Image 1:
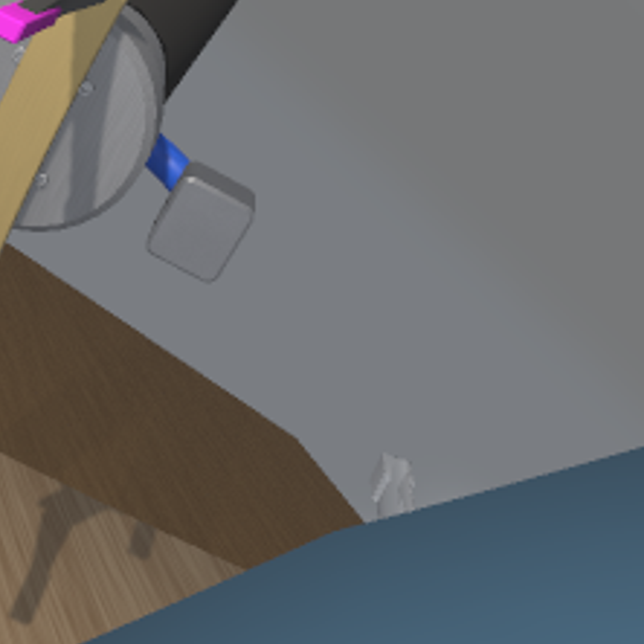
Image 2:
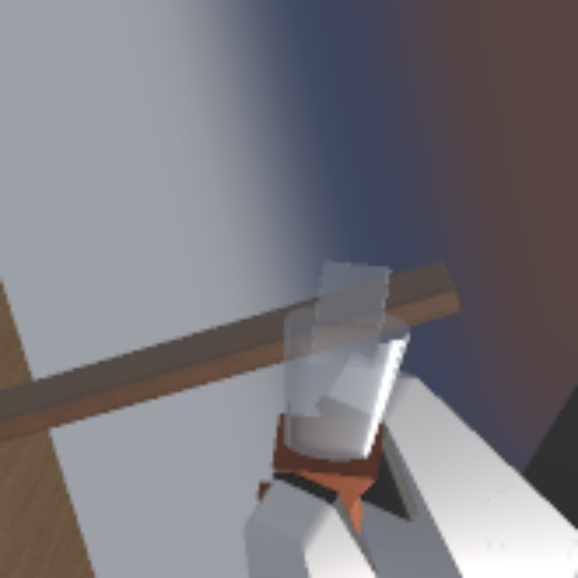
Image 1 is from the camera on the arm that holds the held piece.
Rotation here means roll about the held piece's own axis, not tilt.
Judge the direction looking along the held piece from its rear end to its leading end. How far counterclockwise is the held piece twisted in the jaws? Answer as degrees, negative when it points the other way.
-23.3

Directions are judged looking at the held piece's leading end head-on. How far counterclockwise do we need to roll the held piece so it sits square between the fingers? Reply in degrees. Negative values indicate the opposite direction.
-23.3

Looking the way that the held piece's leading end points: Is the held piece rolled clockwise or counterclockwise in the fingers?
Clockwise
